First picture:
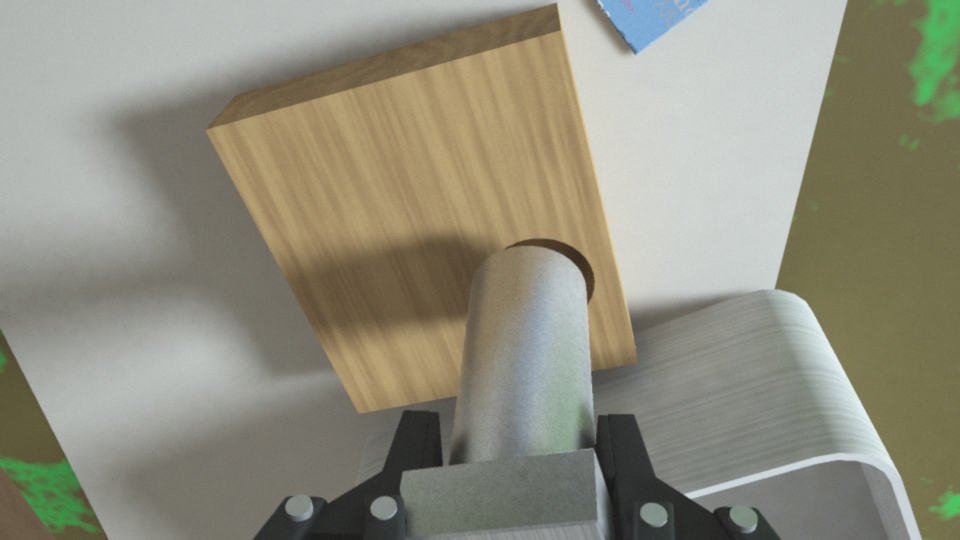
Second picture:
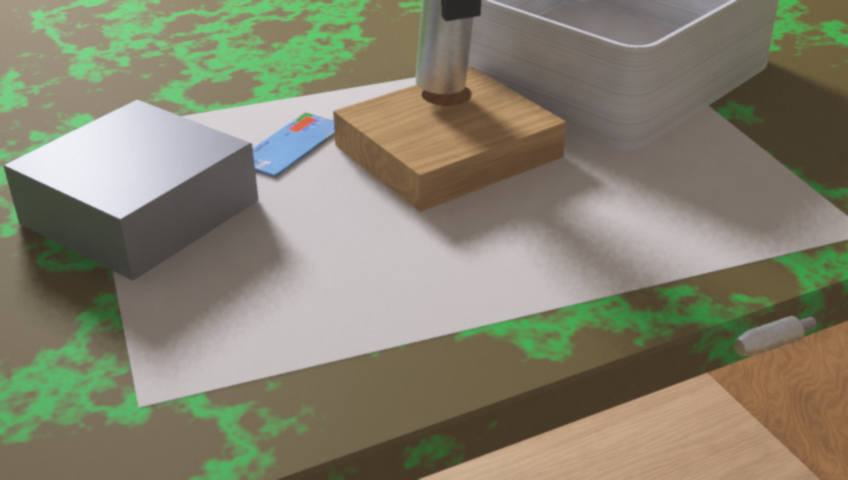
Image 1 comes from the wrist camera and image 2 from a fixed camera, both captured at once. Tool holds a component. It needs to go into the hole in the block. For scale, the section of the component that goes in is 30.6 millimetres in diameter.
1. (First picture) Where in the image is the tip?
[528, 291]

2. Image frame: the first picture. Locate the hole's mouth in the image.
[539, 284]

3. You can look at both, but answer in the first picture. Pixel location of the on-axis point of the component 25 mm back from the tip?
[525, 359]

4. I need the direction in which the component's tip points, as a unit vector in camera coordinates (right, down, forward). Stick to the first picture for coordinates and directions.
[0.07, -0.63, 0.77]

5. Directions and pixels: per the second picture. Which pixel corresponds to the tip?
[440, 82]

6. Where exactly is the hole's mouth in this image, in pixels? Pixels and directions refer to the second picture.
[446, 94]

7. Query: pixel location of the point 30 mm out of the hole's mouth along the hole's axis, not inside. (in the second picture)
[446, 48]

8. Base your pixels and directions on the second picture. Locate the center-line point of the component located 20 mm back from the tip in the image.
[443, 52]

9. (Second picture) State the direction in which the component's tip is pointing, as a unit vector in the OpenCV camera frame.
[-0.08, 0.82, 0.56]

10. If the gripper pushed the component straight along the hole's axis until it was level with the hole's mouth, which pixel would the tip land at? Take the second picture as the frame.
[440, 97]

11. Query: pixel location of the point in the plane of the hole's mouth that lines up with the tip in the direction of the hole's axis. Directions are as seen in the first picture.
[527, 269]

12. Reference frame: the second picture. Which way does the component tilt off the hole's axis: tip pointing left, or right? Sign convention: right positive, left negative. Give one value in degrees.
-5

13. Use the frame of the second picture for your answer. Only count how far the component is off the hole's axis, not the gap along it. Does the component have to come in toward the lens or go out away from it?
out

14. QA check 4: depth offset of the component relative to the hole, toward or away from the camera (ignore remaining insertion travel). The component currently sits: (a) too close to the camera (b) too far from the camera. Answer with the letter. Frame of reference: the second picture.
a

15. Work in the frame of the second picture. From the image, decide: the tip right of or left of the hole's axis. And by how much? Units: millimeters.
3.9 mm left

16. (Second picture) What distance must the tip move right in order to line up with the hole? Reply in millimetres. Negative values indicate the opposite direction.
3.9
